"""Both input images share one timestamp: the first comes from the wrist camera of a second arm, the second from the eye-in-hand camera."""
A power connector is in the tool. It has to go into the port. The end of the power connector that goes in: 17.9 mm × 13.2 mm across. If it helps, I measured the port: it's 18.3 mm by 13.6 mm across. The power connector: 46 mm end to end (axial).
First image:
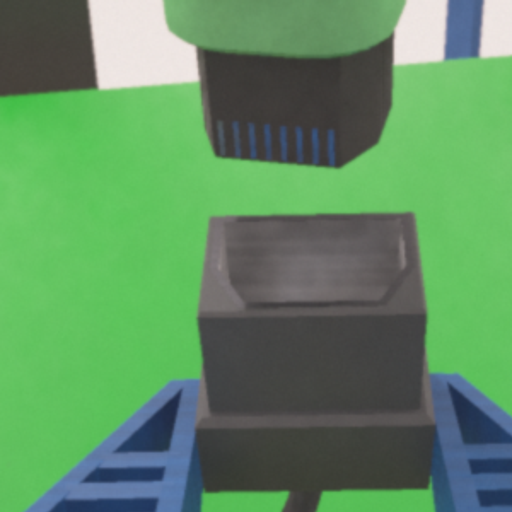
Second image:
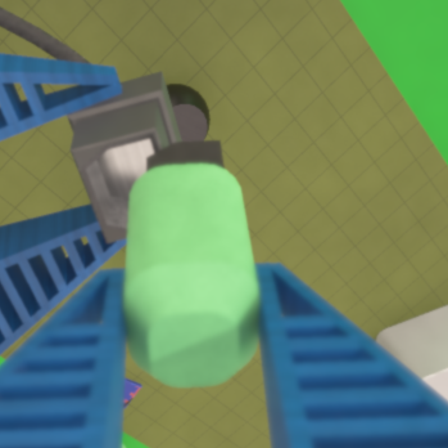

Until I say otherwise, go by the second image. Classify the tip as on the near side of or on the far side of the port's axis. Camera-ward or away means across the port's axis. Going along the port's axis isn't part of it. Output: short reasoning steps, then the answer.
The second image: tip at [184, 186], port at [129, 189]
The first image: tip at [293, 131], port at [311, 259]
Let g be the gap along the axis, d the offset away from the second image's camera, and s the offset to the right in the second image
s ≈ 10.4 mm
In the second image it looks -1.5 mm out along the axis: 0.49 g + 0.87 d - 0.06 s = -1.5
In the first image it looks 12.5 mm out along the axis: 0.82 g - 0.18 d + 0.54 s = 12.5
Solving: g = 7.3 mm, d = -5.1 mm
=> Near side

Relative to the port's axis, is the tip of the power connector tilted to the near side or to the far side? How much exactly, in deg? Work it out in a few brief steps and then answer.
If it were straight, the power connector would be seen about 29° from end-on
It's seen about 28° from end-on
Its tail end leans 29 - 28 = 1° to the near side, so its tip points to the far side
=> 1 degree to the far side

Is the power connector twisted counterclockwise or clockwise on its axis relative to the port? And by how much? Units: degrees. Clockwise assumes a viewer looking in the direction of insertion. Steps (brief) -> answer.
Across its tip, its midline runs from [148, 188] to [220, 185]
Matched to the port, that would run from [150, 195] to [219, 178]
So it's rolled about 13° clockwise
=> 13 degrees clockwise

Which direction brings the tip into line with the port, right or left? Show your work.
Tip at [184, 186], port at [129, 189]
Gap along the axis ≈ 7.3 mm
Pushed straight in, it lands at [183, 167]
Its miss has a component of 53.5 px right
Scale that way ≈ 5.16 px/mm
Offset = 53.5 / 5.16 = 10.4 mm
=> Left

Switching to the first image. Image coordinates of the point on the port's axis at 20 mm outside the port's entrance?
[306, 57]

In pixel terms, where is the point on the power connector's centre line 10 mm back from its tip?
[289, 30]

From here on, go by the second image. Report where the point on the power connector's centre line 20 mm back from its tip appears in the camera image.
[187, 246]

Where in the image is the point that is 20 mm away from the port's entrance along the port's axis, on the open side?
[125, 246]

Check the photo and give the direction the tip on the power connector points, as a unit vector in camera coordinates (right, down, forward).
[-0.02, -0.66, 0.75]

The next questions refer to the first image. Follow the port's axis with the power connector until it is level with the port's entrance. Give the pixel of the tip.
[295, 196]
